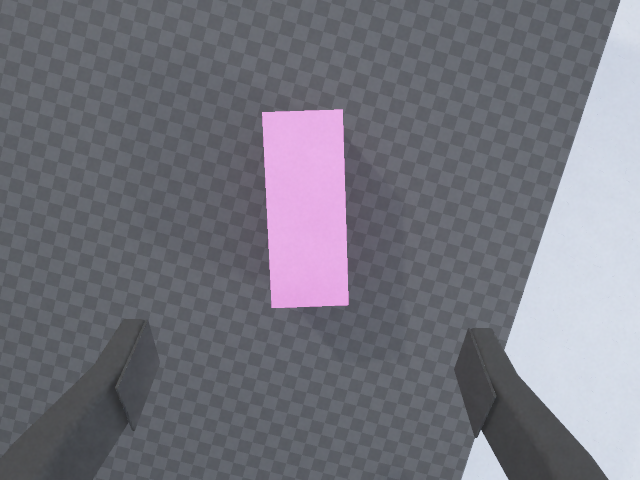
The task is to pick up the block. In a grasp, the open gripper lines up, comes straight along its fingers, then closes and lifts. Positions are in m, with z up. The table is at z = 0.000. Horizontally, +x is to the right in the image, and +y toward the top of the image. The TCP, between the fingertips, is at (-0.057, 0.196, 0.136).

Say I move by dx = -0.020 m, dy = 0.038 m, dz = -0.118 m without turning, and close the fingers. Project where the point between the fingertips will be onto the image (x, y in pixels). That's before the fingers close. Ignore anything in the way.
(278, 219)

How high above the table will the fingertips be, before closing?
0.018 m

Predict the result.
It's held firmly, and lifts cleanly.

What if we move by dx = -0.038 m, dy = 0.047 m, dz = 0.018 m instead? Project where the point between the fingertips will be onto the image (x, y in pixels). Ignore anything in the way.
(176, 212)

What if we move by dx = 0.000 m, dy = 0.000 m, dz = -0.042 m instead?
(309, 312)

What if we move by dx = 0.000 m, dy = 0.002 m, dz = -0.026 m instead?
(309, 317)
